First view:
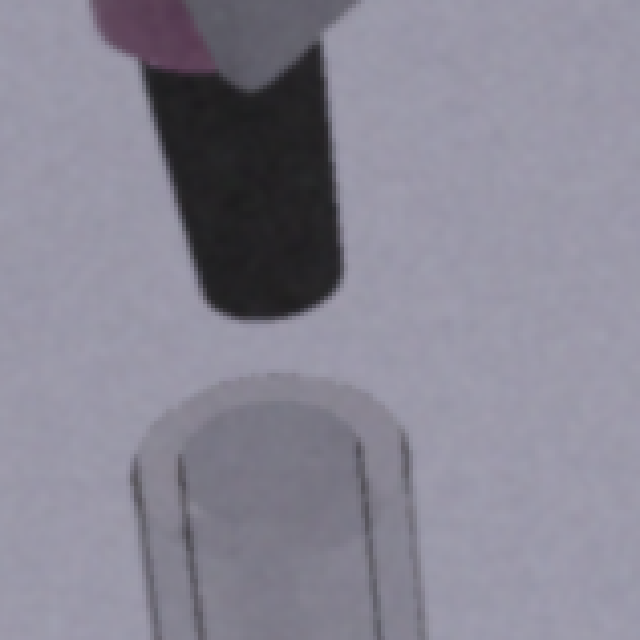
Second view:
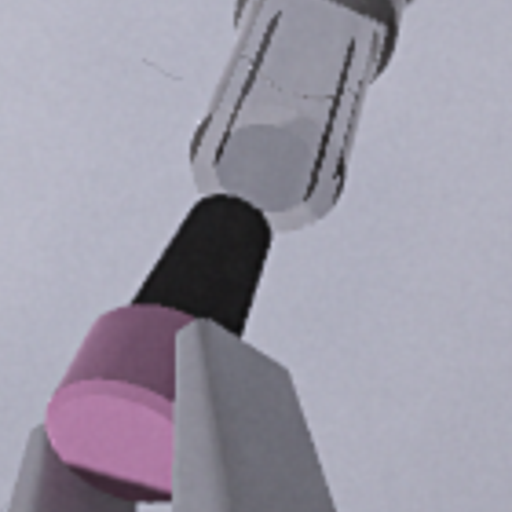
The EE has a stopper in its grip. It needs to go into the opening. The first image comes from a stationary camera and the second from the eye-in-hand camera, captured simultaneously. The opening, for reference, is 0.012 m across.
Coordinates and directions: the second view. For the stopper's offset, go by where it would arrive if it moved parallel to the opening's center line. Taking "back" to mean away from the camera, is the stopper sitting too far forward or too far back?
too far forward
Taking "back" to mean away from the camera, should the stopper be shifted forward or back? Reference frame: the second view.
back
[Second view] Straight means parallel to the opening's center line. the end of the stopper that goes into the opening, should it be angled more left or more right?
left
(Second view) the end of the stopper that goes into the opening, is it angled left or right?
right
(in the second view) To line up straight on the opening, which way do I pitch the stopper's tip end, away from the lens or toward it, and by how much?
Away from the lens, 5°
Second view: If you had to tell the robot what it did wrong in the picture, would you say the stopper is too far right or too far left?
I'd say it's too far left.
